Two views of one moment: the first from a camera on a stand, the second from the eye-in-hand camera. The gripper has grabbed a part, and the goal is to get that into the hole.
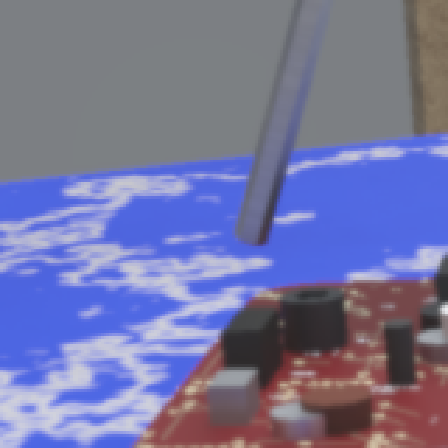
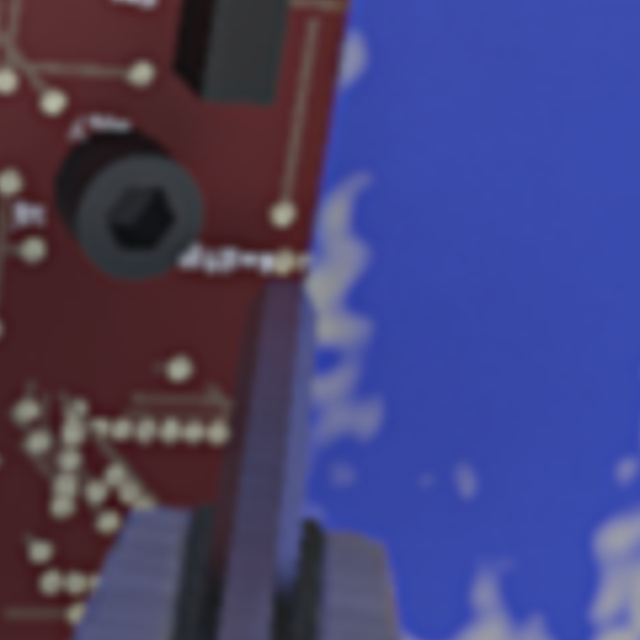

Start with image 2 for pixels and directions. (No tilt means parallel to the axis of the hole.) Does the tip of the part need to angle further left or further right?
Further left

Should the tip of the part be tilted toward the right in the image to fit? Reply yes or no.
no

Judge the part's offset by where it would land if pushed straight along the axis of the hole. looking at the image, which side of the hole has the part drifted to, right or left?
right

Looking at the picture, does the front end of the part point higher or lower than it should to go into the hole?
lower

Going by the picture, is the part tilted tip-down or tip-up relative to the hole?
tip-down

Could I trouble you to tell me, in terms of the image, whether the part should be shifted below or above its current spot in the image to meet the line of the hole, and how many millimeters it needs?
Above, 4.1 mm

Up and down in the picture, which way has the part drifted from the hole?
Down
